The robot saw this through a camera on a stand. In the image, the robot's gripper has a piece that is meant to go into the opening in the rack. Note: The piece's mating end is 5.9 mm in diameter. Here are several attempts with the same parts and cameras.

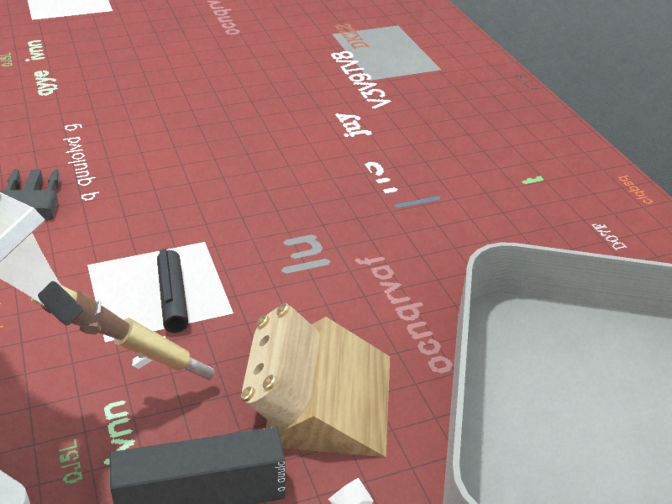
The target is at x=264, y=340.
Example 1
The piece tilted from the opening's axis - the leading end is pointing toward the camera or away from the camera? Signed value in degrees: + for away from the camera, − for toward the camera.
9
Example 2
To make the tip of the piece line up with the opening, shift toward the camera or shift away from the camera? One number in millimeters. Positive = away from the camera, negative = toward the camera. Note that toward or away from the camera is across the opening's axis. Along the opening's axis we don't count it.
-13.3
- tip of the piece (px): x=210, y=374

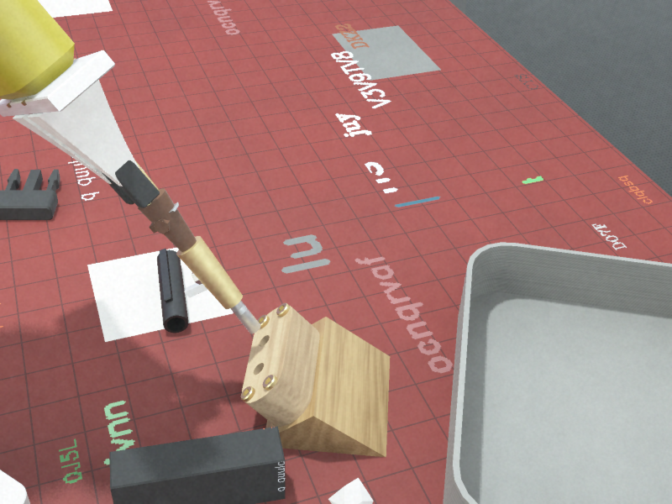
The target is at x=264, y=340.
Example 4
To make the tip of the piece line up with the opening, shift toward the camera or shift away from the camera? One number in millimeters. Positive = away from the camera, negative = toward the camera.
2.5
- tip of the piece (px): x=255, y=329

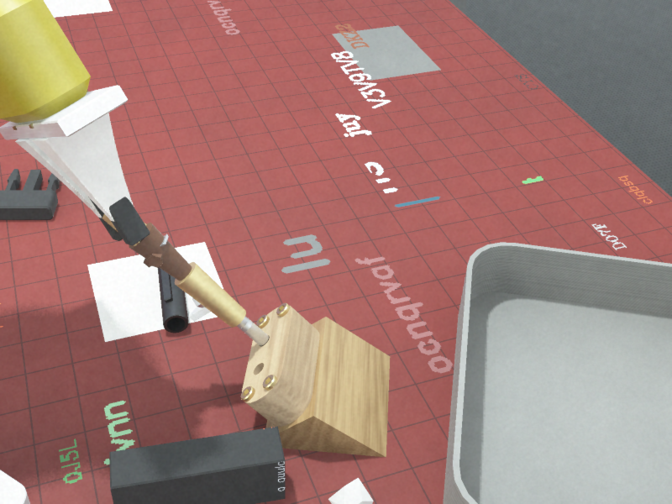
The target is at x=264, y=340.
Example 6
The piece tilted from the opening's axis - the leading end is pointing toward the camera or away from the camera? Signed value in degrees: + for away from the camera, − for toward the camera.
0
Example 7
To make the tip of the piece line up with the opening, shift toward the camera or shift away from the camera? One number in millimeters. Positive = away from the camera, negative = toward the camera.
0.0
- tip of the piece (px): x=264, y=340

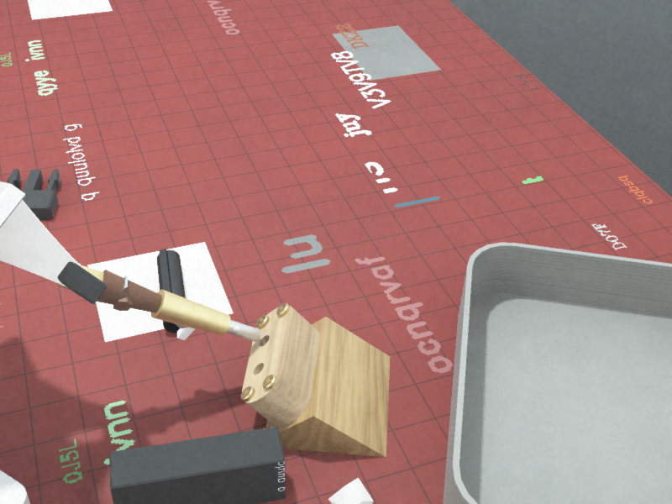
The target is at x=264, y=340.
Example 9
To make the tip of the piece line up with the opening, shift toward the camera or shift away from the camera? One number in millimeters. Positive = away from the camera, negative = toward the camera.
-1.8
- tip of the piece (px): x=257, y=335

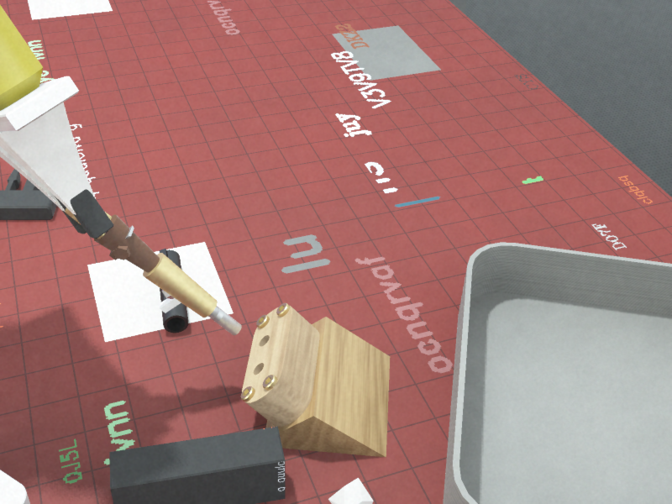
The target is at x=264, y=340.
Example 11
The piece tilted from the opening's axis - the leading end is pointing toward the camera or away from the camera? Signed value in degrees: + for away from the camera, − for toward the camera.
1
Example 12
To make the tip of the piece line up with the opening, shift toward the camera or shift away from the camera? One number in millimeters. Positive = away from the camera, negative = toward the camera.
-1.7
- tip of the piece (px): x=237, y=330

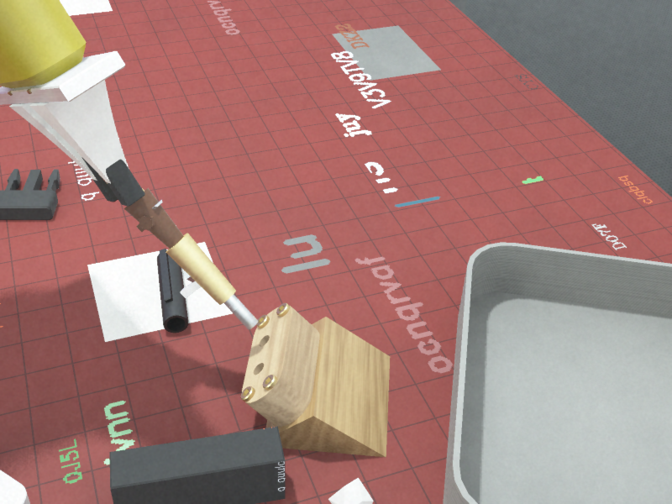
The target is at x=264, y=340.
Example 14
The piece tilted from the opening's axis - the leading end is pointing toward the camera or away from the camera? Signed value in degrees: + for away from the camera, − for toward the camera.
-14
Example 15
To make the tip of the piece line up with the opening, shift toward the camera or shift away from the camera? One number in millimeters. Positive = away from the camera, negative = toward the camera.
3.0
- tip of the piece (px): x=253, y=325

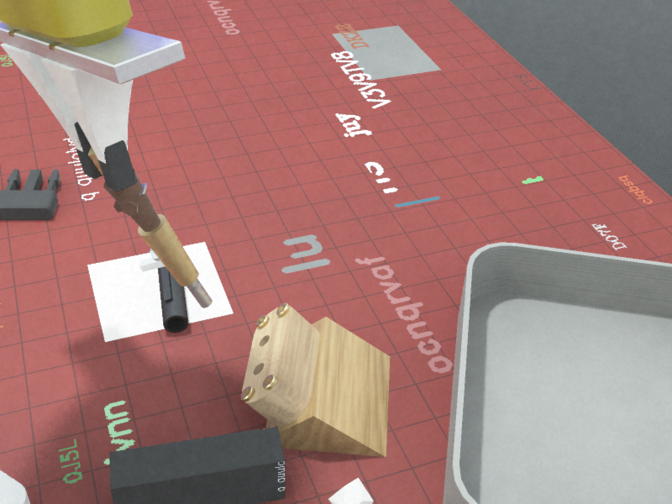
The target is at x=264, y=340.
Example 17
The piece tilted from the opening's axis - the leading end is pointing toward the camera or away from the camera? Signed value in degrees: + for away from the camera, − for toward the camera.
16
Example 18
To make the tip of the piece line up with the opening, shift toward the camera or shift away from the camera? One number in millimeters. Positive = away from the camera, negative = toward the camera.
-9.6
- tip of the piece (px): x=206, y=303
